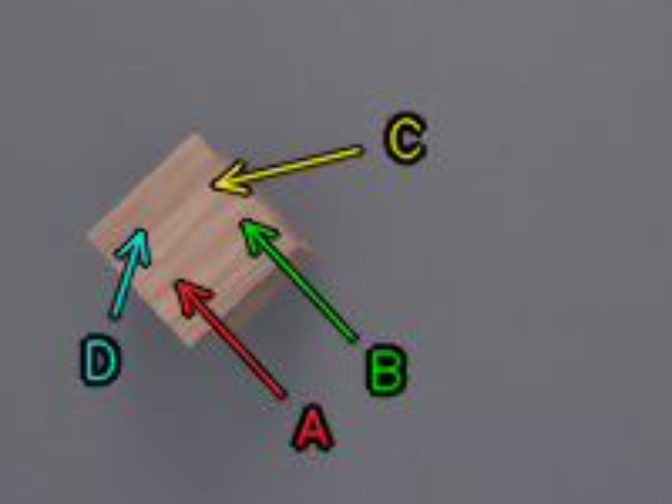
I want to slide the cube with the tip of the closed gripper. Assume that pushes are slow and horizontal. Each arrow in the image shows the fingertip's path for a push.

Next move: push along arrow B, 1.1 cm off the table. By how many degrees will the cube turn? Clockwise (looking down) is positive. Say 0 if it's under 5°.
-35
